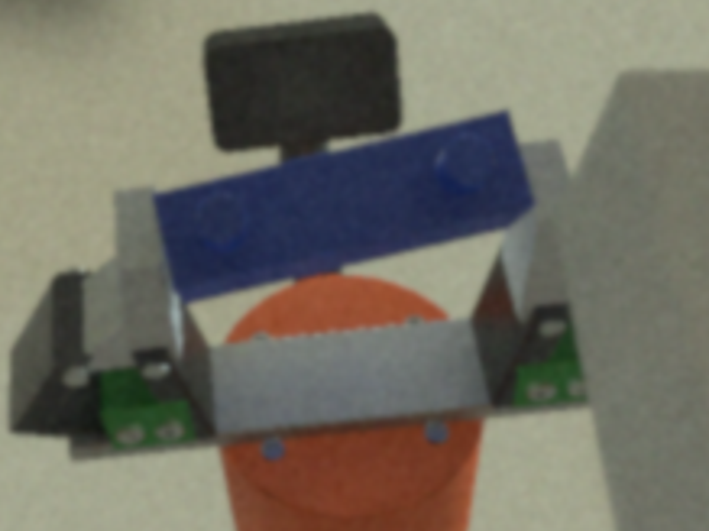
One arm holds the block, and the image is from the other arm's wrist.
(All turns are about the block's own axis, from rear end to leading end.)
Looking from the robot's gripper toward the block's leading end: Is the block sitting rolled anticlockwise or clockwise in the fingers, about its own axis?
clockwise
